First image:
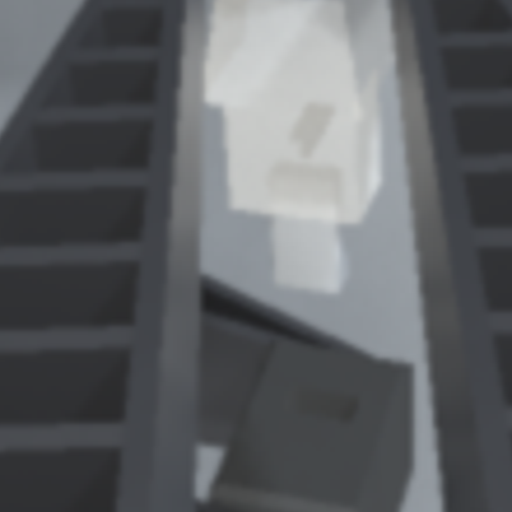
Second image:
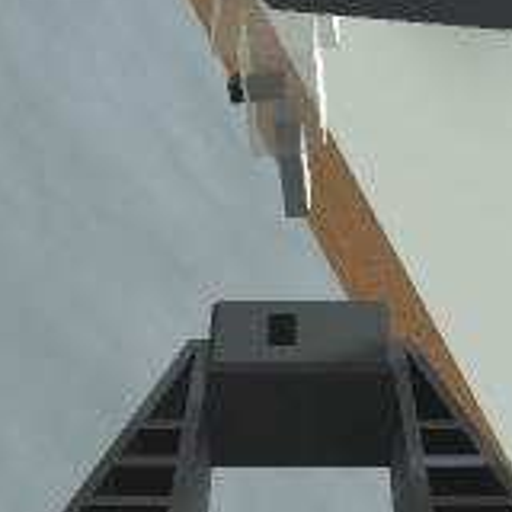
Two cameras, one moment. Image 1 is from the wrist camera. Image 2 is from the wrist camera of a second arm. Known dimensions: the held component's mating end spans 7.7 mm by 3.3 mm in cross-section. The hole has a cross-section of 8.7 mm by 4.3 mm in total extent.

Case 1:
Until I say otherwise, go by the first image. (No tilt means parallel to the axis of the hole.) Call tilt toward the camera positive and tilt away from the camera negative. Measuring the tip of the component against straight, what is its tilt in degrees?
+6°
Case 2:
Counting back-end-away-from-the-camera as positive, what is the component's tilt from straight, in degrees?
6 degrees
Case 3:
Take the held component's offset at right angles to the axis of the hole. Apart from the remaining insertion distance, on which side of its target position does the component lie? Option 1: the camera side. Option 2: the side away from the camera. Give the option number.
1
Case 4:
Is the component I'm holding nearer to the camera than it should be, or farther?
It's nearer than it should be.
